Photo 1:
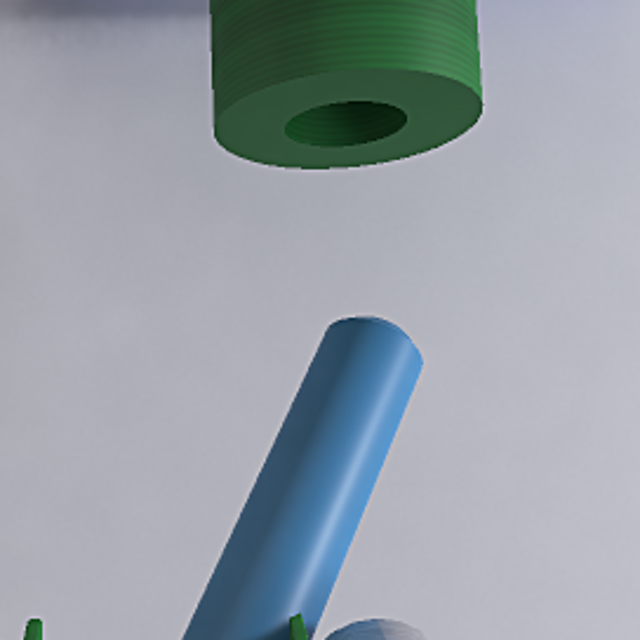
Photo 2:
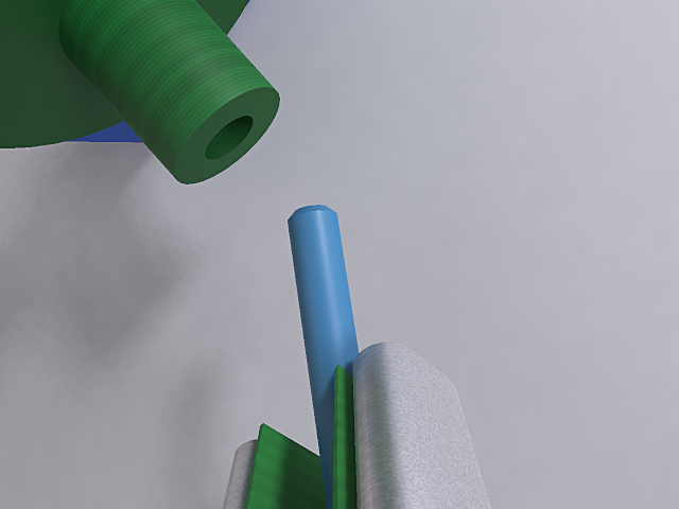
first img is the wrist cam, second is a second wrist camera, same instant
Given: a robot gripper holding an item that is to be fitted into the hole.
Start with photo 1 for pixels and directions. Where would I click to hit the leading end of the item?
(378, 337)
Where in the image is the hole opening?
(345, 125)
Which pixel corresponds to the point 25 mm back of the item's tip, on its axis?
(267, 593)
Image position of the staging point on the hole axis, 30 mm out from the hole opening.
(361, 465)
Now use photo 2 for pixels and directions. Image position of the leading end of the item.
(311, 210)
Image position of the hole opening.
(229, 138)
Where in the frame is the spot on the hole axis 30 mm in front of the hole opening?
(343, 266)
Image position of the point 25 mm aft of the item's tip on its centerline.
(332, 355)
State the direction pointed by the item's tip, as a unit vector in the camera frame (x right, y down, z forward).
[-0.15, -0.98, 0.15]
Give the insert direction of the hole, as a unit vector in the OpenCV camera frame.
[-0.67, -0.74, 0.02]
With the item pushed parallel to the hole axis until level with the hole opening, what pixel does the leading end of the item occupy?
(239, 129)
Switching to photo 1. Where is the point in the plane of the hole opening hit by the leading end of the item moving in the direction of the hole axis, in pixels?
(368, 127)
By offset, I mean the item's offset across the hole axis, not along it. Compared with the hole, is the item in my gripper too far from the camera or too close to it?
It's too far from the camera.
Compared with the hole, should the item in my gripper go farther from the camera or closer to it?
It should go closer to the camera.
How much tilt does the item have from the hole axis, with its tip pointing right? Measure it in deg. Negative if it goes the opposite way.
+22
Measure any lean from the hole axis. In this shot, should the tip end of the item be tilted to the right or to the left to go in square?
It should be tilted to the left.
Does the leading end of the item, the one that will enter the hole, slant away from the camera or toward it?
away
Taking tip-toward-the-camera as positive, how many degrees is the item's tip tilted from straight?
-26 degrees
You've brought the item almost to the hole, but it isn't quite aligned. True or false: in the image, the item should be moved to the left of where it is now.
True
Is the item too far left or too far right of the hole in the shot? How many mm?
Right, 2.0 mm
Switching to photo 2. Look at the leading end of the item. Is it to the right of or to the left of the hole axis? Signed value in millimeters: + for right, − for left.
+2.3
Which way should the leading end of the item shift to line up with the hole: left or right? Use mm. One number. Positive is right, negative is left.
-2.3
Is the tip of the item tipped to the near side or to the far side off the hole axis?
far side
